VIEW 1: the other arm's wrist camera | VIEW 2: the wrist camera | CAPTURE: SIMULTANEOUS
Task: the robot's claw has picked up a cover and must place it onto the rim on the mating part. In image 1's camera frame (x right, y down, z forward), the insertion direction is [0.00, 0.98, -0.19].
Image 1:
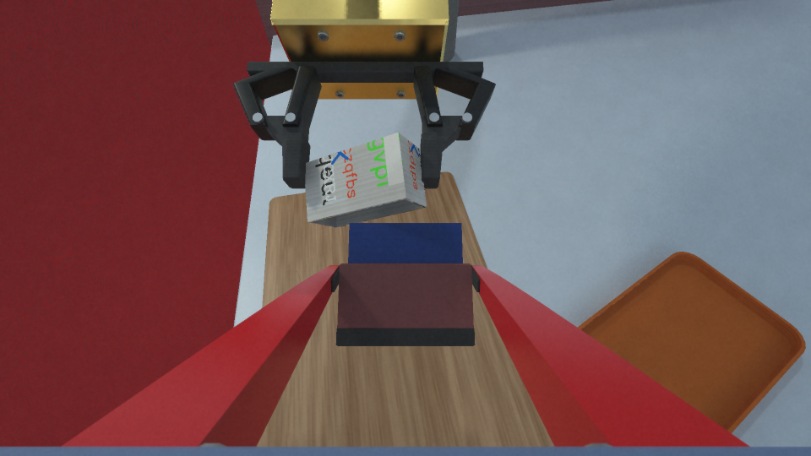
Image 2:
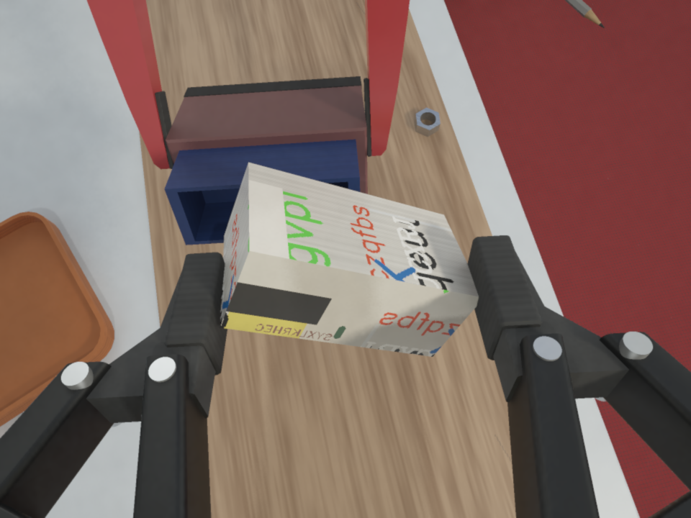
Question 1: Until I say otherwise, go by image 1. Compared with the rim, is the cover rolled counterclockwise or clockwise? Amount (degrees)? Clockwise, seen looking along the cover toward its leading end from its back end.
26.1° clockwise
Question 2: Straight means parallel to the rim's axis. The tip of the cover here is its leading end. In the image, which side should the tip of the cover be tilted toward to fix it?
Left
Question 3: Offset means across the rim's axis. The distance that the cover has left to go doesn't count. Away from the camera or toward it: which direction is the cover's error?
Away from the camera.
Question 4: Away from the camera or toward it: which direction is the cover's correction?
Toward the camera.
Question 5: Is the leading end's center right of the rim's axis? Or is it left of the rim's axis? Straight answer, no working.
left
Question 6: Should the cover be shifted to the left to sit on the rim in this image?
No
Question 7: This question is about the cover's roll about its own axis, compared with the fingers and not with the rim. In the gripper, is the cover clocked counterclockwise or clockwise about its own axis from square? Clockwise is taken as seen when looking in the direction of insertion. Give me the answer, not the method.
clockwise
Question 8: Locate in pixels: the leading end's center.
(366, 215)
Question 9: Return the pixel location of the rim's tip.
(405, 227)
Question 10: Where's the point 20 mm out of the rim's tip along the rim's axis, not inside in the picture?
(405, 184)
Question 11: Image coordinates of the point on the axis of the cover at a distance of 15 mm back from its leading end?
(363, 183)
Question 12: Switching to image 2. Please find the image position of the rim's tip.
(267, 213)
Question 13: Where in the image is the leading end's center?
(336, 224)
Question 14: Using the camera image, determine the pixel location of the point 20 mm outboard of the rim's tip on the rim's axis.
(260, 269)
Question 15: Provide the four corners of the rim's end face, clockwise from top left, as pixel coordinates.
(164, 189), (359, 177), (361, 234), (185, 245)
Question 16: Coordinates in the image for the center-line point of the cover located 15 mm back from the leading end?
(345, 266)
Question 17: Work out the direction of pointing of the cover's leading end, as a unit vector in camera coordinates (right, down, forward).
[-0.14, -0.69, 0.71]
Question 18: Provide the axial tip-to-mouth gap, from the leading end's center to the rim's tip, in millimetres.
5.6
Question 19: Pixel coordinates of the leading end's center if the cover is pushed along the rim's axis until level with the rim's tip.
(335, 209)
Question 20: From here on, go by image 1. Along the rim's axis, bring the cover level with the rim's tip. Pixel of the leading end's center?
(366, 227)
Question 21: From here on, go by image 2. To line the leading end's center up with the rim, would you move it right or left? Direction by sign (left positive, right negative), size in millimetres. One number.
17.2
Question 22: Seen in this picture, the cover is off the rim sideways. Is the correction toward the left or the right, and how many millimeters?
Toward the left, 17.2 mm
